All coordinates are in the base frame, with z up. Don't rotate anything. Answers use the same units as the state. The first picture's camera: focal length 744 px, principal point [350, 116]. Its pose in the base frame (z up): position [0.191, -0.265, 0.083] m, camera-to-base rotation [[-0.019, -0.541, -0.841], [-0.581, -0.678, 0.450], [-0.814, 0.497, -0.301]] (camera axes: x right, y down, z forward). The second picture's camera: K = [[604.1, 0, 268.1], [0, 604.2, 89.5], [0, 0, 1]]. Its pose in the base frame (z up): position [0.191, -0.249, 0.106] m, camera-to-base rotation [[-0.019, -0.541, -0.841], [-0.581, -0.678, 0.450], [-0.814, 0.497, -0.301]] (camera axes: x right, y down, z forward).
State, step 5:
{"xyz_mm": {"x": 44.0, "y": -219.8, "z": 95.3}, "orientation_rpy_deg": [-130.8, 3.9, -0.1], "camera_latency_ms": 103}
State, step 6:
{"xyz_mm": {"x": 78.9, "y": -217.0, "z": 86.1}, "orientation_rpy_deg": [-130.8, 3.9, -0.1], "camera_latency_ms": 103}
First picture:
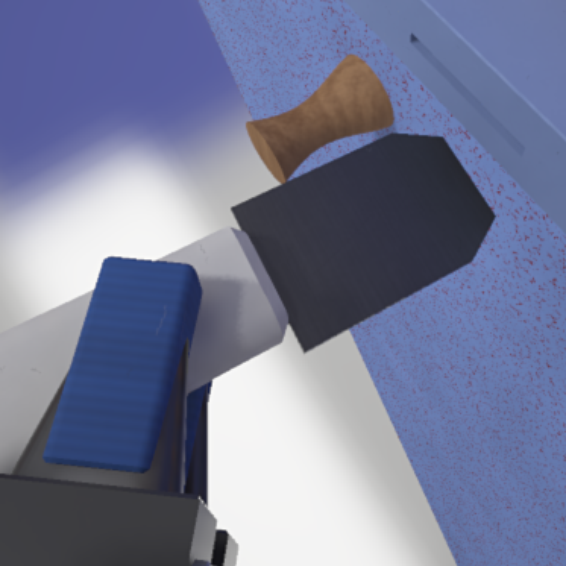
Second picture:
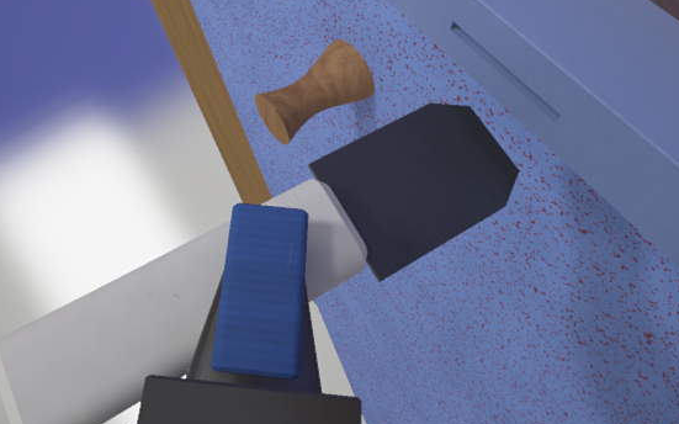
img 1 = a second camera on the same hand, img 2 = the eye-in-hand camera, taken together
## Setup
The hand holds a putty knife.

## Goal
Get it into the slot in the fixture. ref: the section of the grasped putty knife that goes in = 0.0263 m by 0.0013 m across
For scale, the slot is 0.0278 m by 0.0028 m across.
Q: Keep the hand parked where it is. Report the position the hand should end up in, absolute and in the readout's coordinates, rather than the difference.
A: {"x": 78.9, "y": -217.0, "z": 86.1}

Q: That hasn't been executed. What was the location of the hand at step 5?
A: {"x": 44.0, "y": -219.8, "z": 95.3}

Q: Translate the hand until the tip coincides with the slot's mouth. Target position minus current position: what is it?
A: {"x": 17.1, "y": 6.2, "z": -1.9}
